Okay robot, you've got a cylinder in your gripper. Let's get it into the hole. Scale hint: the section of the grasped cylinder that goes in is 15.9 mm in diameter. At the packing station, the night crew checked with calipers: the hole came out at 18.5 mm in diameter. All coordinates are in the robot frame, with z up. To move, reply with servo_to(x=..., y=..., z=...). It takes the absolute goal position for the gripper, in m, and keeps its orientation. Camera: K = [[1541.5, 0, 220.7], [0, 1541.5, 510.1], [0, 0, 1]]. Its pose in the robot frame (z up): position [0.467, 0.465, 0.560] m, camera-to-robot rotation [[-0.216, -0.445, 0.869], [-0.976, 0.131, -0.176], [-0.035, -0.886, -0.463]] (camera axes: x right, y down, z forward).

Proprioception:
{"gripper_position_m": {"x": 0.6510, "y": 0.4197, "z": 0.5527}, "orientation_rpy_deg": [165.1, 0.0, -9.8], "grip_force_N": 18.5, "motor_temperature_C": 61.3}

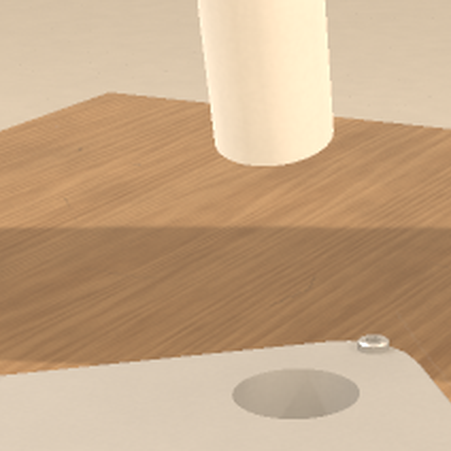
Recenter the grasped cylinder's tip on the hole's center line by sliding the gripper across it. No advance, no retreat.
servo_to(x=0.6505, y=0.4173, z=0.5527)
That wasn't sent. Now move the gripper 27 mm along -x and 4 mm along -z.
servo_to(x=0.6240, y=0.4197, z=0.5487)
